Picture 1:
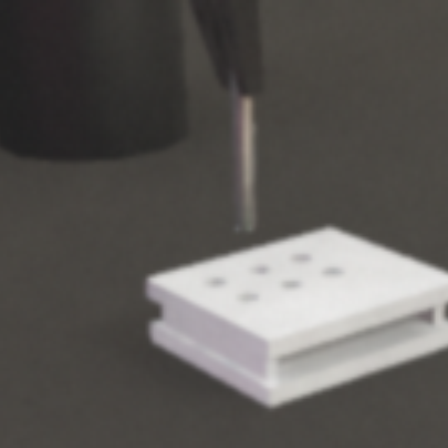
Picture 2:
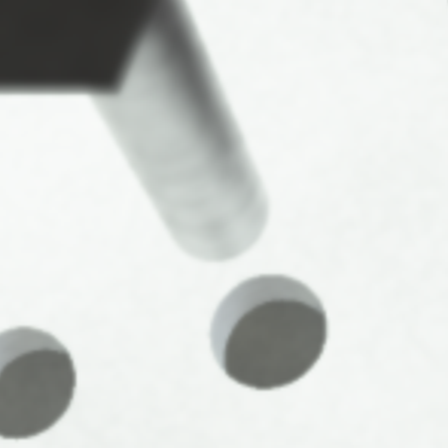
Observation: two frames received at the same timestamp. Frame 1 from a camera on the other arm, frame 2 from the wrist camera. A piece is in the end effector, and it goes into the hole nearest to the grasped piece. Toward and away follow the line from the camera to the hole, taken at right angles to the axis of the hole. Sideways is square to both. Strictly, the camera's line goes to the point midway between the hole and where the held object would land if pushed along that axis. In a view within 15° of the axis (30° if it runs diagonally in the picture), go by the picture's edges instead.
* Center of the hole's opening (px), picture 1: [246, 297]
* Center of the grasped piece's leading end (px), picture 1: [245, 228]
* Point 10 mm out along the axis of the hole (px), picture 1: [245, 255]
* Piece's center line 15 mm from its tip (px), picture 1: [243, 160]
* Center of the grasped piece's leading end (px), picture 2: [218, 212]
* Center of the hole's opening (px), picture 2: [268, 331]
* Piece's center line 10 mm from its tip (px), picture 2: [176, 128]
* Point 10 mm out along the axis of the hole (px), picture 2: [237, 272]
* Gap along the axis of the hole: 17 mm
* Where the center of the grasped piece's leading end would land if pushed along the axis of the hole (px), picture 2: [272, 319]
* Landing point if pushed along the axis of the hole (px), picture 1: [247, 298]

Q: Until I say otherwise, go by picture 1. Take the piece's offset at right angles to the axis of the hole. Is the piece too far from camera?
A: No
